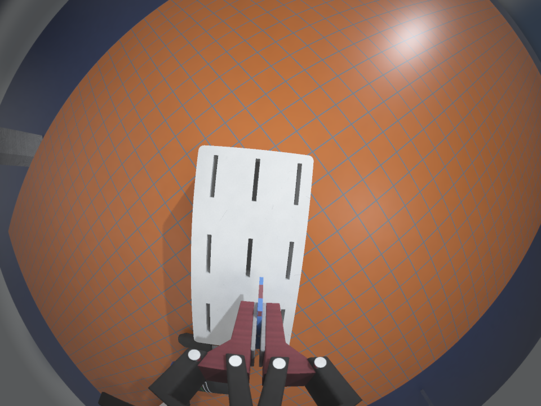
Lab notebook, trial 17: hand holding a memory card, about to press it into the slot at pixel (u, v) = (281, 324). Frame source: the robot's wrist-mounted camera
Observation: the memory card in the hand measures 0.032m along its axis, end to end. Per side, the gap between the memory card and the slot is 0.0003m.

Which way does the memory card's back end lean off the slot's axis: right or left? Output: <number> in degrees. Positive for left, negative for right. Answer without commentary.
+4
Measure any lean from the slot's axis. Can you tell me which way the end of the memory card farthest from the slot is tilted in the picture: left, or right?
Left
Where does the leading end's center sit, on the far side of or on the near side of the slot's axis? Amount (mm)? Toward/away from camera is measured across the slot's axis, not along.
near side, 31.2 mm
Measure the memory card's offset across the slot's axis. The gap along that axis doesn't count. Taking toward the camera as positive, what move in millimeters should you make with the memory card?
-31.2 mm
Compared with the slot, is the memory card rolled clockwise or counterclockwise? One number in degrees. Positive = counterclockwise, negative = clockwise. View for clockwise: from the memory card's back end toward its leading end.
+1
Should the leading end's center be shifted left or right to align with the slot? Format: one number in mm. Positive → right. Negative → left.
+9.9
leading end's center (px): (260, 295)
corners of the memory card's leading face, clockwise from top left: (259, 276), (263, 277), (260, 311), (257, 311)
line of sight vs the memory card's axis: 32°
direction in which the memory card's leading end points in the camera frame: [-0.02, -0.13, 0.99]
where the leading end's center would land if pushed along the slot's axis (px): (259, 286)
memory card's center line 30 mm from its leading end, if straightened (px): (262, 325)
